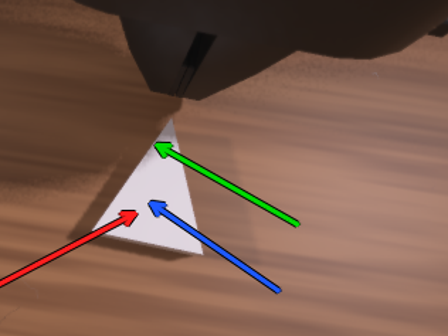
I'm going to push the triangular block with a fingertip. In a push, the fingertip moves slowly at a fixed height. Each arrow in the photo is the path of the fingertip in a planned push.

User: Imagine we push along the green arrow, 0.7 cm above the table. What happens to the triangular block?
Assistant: It slides, and turns counterclockwise by about 40° (seen from above).

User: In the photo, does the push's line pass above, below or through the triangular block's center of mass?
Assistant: Above it

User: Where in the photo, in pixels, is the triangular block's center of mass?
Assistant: (153, 202)

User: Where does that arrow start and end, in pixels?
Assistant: From (297, 224) to (157, 145)
